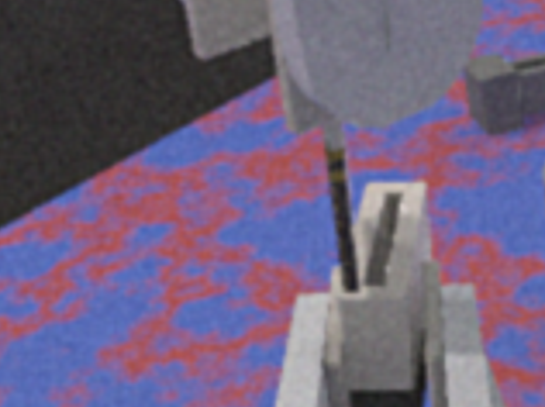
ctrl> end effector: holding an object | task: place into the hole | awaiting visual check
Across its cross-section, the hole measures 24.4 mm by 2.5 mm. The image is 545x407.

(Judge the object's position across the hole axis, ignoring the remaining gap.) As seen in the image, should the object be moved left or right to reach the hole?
Right
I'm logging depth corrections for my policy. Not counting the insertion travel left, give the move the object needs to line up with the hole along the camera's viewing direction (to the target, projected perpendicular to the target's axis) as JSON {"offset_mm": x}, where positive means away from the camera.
{"offset_mm": 5.8}
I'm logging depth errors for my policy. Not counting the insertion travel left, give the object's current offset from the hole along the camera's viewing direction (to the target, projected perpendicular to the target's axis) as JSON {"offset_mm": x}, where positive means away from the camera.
{"offset_mm": -5.8}
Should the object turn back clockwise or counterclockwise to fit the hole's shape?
clockwise
